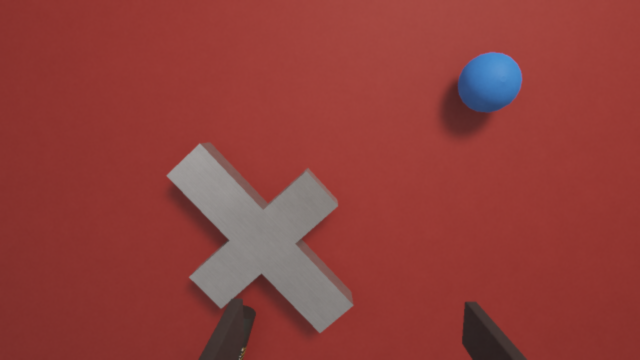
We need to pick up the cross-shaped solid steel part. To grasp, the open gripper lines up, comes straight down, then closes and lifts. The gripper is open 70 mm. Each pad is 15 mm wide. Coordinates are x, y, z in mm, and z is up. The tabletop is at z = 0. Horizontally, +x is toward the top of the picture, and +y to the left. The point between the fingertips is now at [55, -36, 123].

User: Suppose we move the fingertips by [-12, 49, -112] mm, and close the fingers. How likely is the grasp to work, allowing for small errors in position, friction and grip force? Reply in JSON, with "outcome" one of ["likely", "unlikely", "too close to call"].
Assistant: {"outcome": "likely"}
